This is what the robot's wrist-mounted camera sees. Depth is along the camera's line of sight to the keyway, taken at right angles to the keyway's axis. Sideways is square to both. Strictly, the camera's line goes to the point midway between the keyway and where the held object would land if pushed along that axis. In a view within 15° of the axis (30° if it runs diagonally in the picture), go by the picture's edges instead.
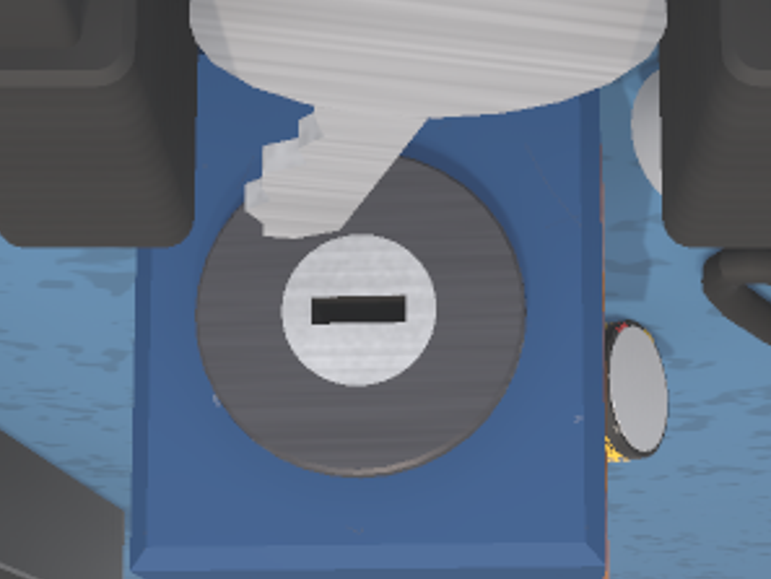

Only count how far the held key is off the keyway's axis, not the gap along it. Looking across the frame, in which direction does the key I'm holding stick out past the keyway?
To the left.
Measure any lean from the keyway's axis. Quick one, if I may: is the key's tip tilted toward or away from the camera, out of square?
Away
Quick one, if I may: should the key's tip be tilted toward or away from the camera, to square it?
Toward
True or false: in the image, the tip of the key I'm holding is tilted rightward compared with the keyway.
False
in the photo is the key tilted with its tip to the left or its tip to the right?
left
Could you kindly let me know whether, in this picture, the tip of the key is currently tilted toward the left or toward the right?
The tip is tilted toward the left.
